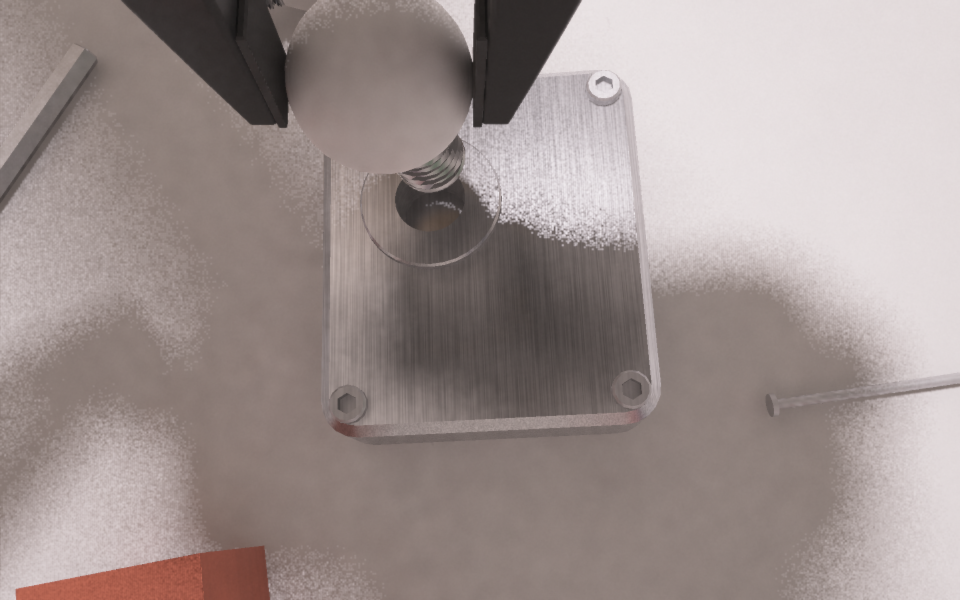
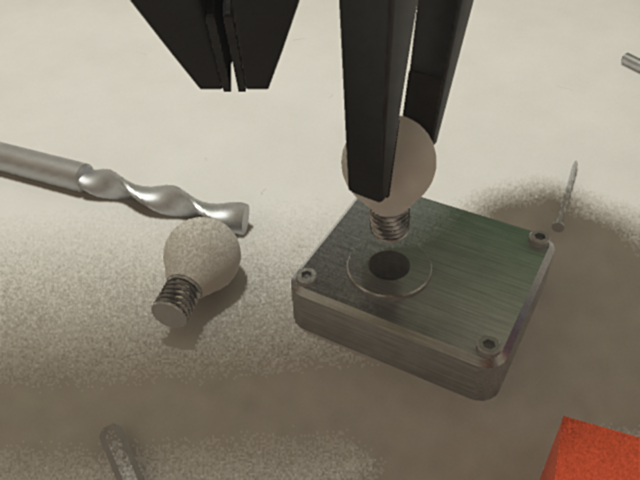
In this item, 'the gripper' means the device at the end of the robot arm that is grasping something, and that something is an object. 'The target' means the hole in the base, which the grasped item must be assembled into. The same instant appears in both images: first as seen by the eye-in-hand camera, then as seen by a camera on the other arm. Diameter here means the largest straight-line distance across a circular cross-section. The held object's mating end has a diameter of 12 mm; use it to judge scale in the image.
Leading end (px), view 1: (432, 161)
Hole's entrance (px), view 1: (429, 198)
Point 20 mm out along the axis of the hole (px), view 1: (413, 149)
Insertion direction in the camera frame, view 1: [0.07, 0.26, 0.96]
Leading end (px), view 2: (390, 228)
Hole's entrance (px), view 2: (389, 265)
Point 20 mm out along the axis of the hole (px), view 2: (391, 215)
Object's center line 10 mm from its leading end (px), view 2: (389, 205)
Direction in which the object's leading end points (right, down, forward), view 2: [0.09, 0.64, 0.76]
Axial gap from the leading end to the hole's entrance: 12.8 mm
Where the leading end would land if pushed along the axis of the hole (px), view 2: (388, 259)
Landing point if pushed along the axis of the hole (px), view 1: (441, 191)

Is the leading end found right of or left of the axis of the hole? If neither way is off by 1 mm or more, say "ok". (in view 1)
Right

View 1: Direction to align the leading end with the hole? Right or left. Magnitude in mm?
Left, 2.4 mm

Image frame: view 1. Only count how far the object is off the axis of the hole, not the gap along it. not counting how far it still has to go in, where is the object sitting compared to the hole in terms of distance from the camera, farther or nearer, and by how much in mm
farther, 0.6 mm

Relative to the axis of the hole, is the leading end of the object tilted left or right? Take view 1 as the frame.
Right

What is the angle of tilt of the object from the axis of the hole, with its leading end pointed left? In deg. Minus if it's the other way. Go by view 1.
-8

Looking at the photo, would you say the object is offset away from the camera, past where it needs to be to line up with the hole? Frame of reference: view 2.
Yes

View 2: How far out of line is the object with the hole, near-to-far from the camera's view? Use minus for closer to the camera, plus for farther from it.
+2.4 mm

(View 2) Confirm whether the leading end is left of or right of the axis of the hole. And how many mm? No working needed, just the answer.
Left, 0.3 mm
